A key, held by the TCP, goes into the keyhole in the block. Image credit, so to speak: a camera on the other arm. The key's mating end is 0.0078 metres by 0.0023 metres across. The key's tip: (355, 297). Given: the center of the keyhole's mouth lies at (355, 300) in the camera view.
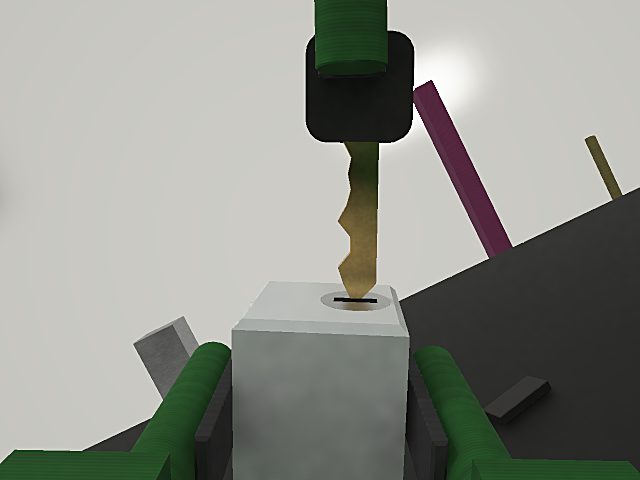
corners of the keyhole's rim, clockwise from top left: (334, 297), (376, 299), (377, 303), (333, 301)
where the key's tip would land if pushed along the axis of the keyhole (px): (355, 298)
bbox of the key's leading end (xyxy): [349, 295, 361, 298]

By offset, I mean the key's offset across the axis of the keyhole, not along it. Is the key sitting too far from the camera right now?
Yes

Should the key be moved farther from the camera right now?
No

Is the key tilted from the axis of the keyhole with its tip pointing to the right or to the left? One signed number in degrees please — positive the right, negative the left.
1

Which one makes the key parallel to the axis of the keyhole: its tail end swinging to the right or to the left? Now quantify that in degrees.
1° right

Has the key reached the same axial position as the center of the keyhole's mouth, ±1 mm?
yes

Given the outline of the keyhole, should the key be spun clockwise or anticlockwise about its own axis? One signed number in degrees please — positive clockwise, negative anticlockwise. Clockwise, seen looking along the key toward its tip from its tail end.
3
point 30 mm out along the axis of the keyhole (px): (359, 144)
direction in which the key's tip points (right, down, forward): [-0.01, 0.99, 0.11]
